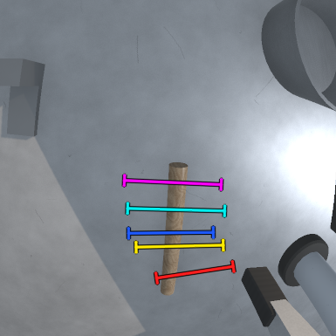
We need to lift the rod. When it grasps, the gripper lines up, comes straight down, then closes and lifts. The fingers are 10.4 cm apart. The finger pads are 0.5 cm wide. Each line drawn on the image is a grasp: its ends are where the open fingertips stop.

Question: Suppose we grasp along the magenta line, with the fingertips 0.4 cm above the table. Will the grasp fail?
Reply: No
